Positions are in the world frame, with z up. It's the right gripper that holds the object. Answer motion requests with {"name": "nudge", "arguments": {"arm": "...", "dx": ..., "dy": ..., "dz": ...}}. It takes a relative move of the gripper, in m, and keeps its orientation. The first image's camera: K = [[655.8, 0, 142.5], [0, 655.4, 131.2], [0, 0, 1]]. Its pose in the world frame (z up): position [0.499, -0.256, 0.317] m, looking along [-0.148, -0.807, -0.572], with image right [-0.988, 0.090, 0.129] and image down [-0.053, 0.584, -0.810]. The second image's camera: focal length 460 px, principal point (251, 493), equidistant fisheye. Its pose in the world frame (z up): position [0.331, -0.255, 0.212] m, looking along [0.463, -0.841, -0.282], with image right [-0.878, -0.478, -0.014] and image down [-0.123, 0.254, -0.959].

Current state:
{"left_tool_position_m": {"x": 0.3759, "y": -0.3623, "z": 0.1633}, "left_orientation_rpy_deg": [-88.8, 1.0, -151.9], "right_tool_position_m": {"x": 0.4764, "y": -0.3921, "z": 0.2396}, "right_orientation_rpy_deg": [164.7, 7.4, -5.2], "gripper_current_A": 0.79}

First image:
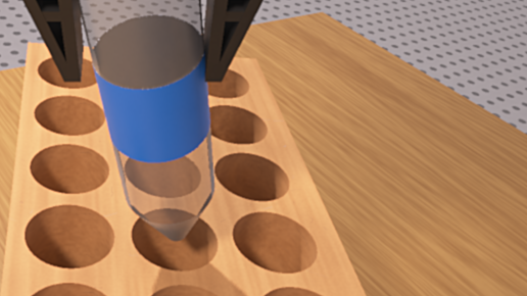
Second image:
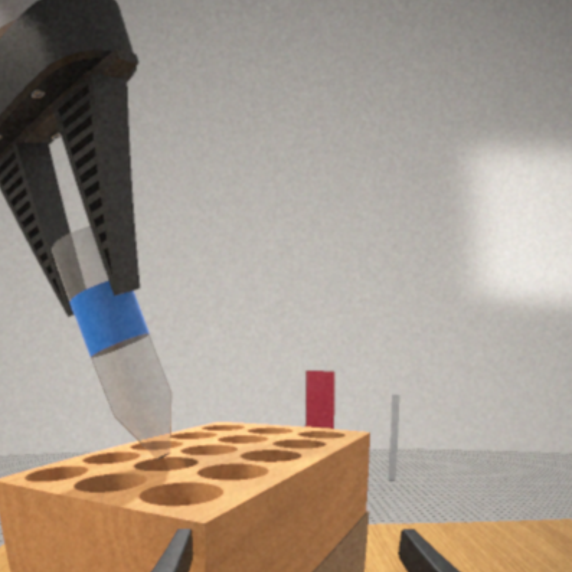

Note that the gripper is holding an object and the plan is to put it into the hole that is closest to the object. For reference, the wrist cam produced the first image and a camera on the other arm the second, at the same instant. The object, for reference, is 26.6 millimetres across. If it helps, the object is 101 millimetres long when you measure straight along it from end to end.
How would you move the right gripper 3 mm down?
{"name": "nudge", "arguments": {"arm": "right", "dx": 0.0000, "dy": 0.0000, "dz": -0.0030}}
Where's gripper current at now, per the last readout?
0.79 A
